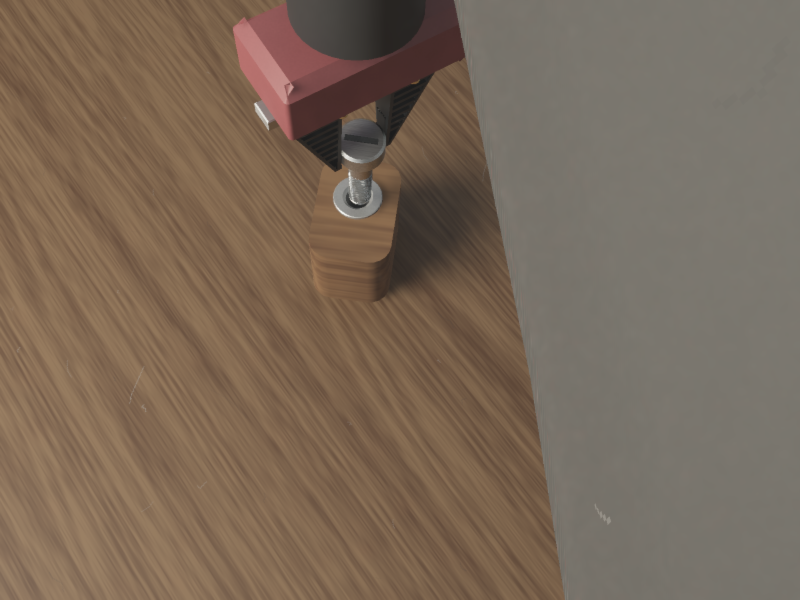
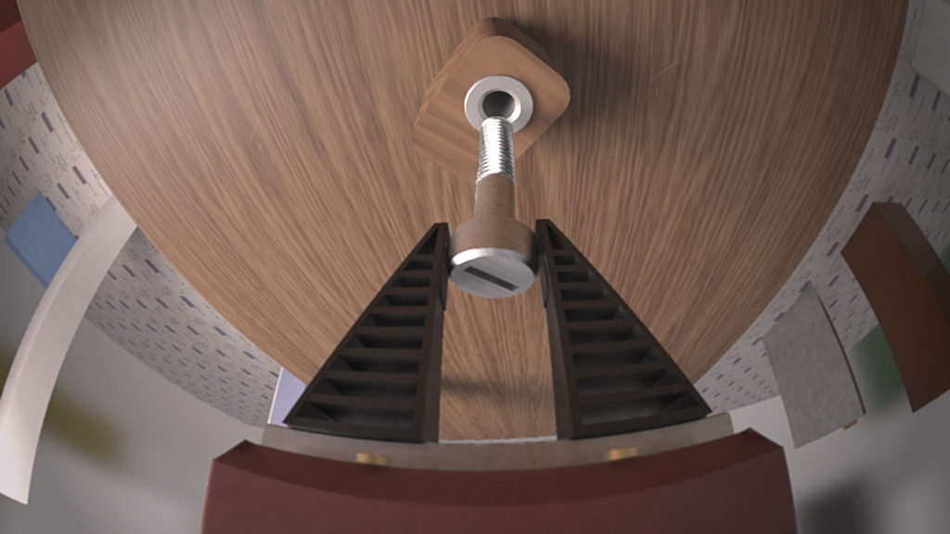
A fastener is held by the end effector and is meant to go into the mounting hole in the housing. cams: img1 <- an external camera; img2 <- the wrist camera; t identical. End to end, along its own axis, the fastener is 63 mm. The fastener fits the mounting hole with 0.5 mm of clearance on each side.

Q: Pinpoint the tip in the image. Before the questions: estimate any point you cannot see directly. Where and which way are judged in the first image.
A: (360, 194)
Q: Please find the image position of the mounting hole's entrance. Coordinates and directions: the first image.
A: (357, 196)
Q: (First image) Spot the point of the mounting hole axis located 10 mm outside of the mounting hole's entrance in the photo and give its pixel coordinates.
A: (357, 186)
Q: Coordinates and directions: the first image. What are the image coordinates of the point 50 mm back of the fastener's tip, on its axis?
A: (360, 151)
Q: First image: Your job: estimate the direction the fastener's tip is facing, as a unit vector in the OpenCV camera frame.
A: [-0.05, 0.29, 0.96]
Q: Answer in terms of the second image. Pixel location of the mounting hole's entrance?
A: (499, 107)
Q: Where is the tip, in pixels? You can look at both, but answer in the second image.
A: (497, 129)
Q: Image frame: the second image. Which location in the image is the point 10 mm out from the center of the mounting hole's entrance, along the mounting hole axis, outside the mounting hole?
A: (500, 118)
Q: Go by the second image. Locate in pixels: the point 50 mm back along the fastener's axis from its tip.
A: (493, 237)
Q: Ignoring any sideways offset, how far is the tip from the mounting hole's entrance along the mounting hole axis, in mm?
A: 9.3 mm
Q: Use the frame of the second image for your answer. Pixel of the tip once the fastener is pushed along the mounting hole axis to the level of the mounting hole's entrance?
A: (496, 118)
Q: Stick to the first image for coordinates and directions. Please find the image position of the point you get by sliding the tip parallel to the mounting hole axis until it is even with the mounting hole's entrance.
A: (360, 203)
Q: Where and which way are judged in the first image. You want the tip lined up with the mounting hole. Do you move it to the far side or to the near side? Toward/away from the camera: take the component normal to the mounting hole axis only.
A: Far side
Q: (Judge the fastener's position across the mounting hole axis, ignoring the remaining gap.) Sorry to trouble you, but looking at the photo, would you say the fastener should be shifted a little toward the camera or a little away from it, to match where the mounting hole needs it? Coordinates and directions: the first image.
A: away
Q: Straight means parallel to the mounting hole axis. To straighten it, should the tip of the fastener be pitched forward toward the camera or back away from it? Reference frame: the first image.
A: The tip should be pitched forward toward the camera.
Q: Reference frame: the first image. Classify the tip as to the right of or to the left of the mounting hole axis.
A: Right
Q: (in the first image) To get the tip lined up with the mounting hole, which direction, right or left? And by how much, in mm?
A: Left, 1.2 mm
